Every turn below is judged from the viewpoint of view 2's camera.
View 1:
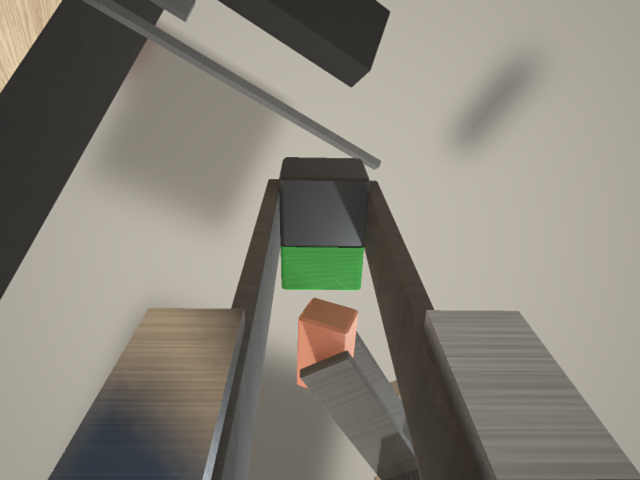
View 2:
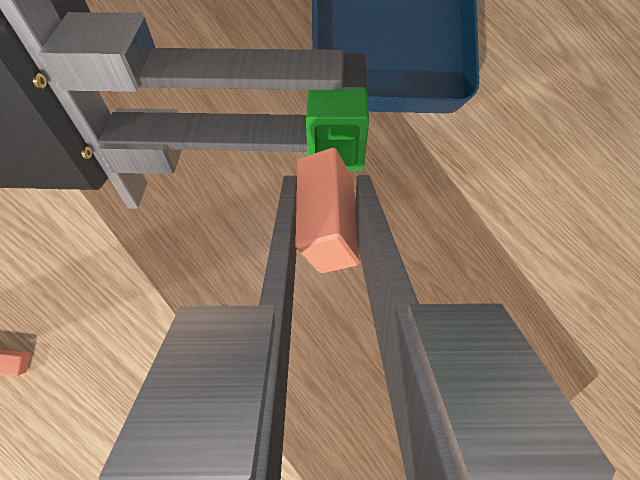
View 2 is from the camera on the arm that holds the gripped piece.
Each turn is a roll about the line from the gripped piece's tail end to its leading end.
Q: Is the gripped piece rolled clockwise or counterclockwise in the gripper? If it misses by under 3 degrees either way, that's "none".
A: Counterclockwise
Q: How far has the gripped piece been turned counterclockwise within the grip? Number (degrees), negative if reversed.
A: 25
